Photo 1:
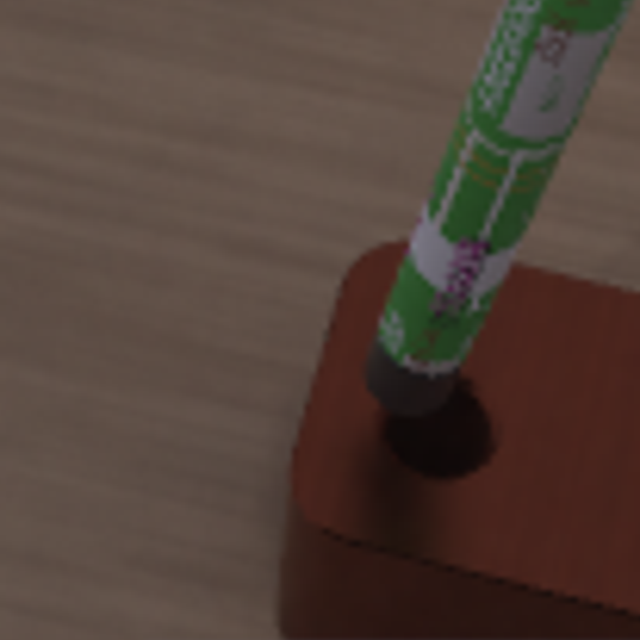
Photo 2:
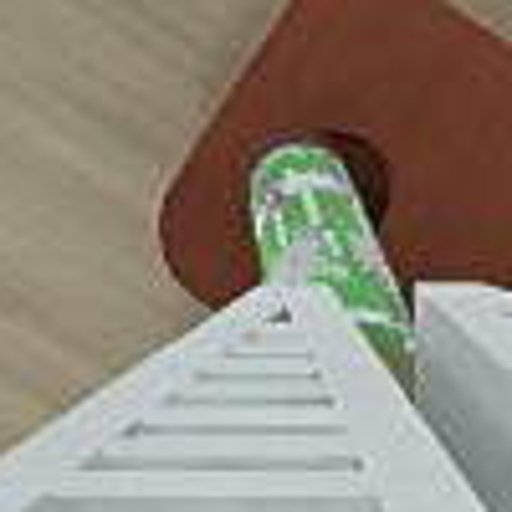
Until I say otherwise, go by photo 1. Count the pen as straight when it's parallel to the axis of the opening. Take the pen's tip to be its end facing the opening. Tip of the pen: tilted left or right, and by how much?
Left by 6°

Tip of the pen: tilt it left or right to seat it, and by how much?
Right by 6°

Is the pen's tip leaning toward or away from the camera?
It's leaning away from the camera.

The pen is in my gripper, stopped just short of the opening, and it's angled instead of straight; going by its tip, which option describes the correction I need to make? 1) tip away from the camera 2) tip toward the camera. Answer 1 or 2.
2

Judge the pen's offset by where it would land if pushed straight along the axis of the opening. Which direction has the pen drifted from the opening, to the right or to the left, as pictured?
It has drifted to the left.
